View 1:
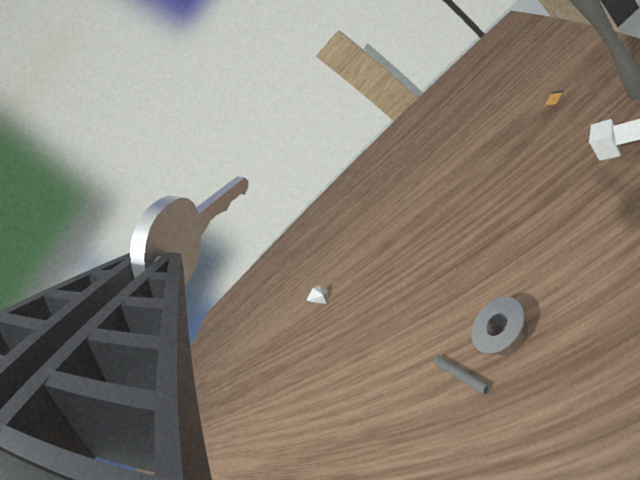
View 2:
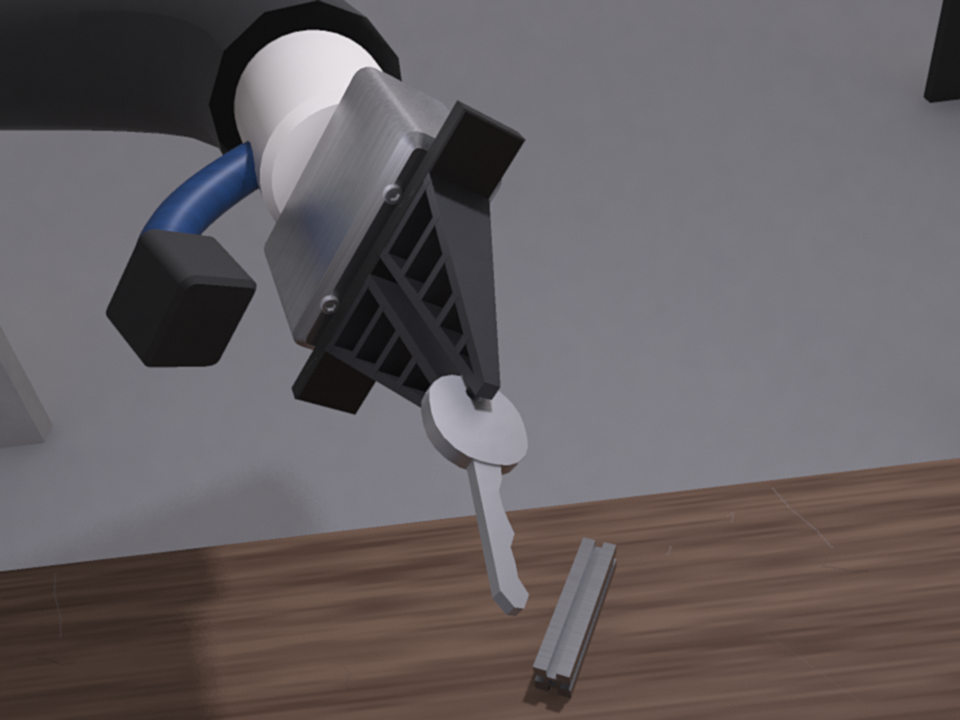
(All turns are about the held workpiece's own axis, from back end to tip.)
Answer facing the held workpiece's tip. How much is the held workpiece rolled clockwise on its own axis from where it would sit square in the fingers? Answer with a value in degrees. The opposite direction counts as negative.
-4.9
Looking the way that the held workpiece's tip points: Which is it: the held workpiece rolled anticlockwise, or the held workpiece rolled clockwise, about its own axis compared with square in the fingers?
clockwise
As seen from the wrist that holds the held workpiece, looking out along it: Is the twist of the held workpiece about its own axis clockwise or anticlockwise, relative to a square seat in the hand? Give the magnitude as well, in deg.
clockwise, 4.9°
